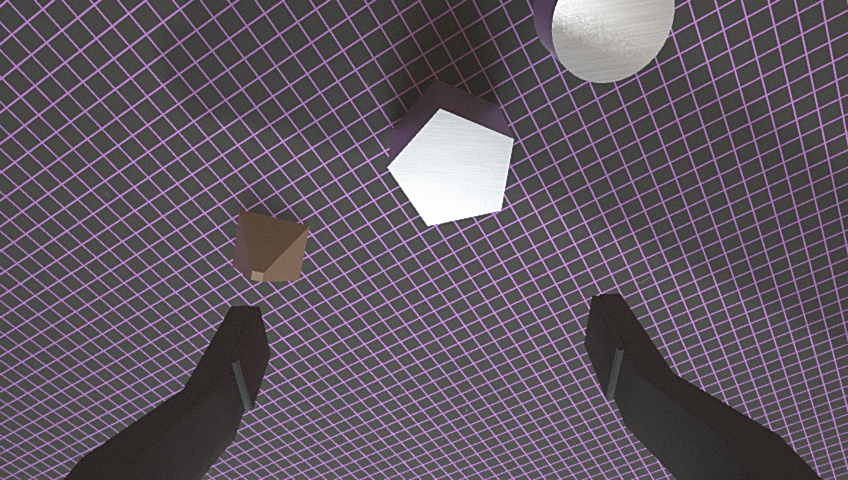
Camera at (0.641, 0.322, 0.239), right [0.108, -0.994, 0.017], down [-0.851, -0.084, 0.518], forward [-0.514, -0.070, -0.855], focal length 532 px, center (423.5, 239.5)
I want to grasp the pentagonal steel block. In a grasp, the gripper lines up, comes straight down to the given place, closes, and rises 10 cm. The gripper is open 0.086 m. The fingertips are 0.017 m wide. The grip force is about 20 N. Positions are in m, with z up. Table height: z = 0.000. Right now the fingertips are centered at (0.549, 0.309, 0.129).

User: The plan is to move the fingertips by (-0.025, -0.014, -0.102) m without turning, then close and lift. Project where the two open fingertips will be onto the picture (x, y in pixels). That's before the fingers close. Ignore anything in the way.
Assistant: (353, 225) and (541, 219)

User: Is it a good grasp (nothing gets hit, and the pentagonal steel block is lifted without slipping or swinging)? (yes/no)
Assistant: no
